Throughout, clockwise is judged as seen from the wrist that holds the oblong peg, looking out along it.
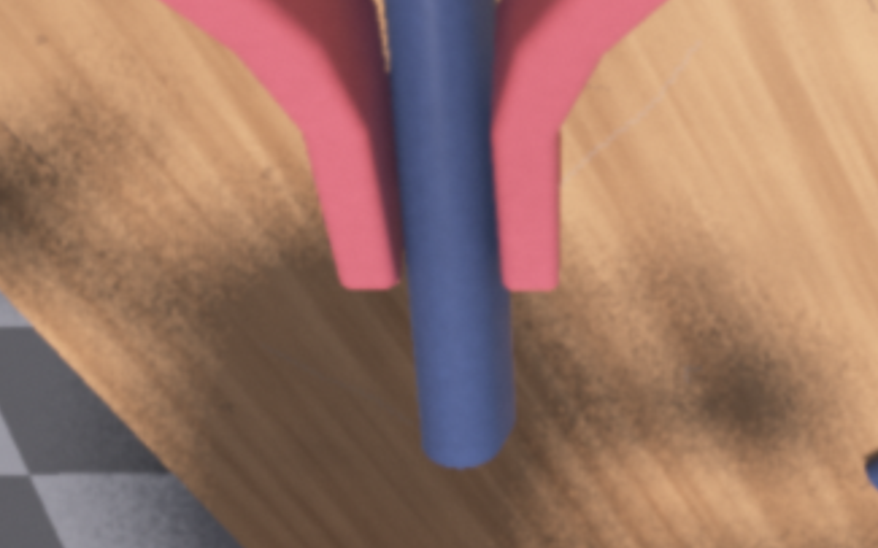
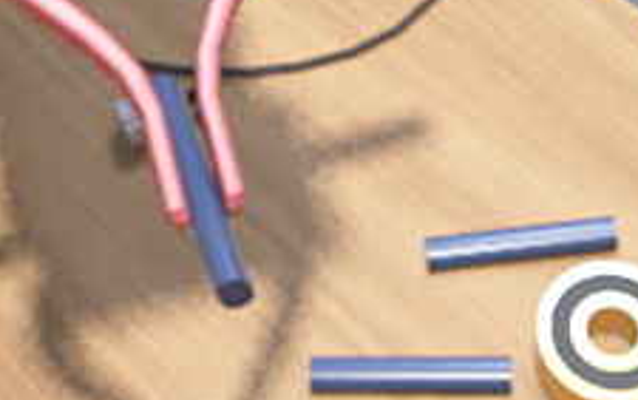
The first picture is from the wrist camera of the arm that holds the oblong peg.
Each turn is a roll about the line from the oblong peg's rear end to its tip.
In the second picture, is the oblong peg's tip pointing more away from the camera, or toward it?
toward

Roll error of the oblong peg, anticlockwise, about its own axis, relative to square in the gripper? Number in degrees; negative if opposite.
-19
